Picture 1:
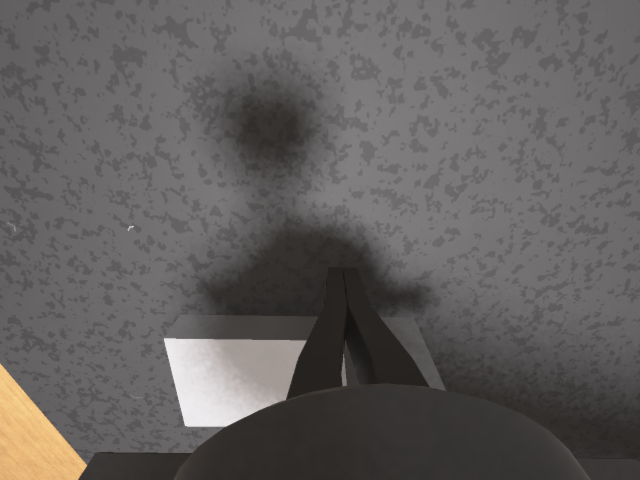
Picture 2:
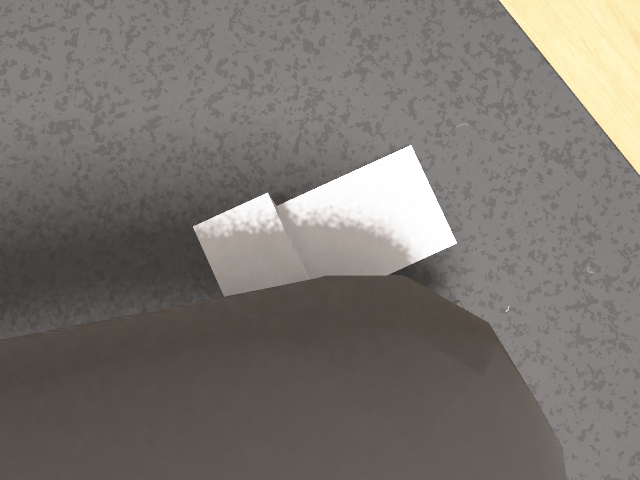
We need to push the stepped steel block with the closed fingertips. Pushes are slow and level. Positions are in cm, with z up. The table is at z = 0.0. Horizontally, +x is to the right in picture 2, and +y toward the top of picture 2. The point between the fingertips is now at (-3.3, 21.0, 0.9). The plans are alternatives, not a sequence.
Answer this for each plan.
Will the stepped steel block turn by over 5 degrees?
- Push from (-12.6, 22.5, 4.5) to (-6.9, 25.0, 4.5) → No
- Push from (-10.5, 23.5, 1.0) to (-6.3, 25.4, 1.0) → No
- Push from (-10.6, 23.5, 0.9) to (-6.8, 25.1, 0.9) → No
